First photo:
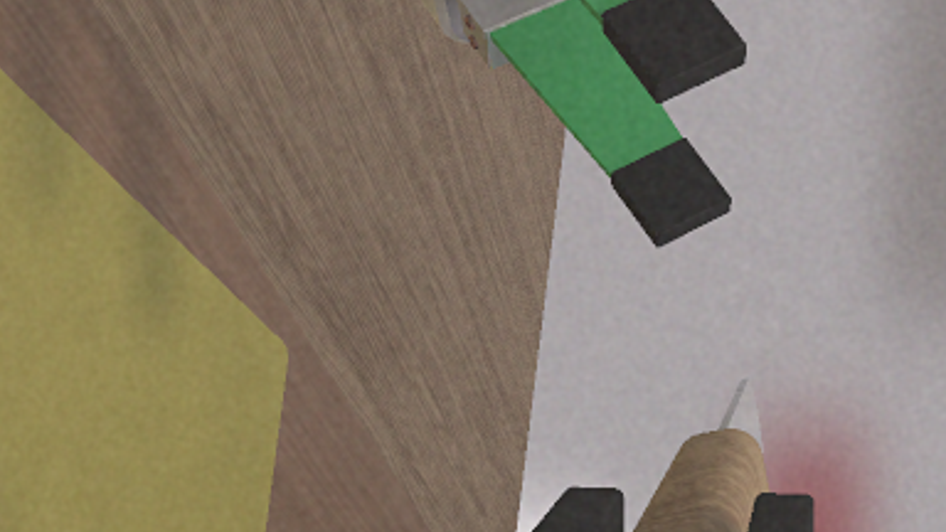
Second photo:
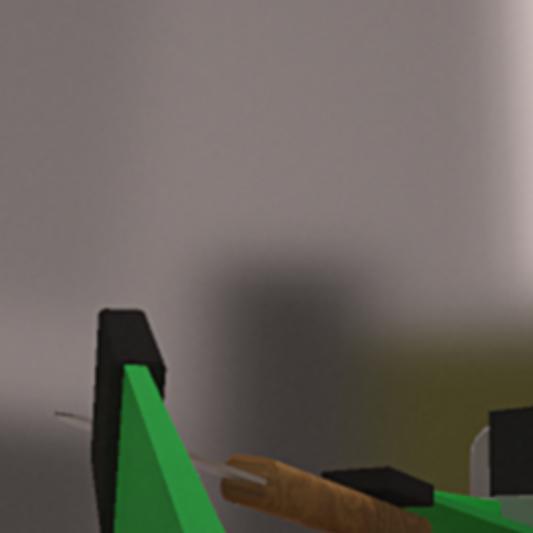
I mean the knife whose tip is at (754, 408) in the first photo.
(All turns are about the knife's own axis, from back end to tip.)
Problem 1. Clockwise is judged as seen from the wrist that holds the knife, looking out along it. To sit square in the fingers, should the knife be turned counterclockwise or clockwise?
Clockwise
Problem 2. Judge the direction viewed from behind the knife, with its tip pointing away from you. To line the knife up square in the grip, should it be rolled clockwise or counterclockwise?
Clockwise
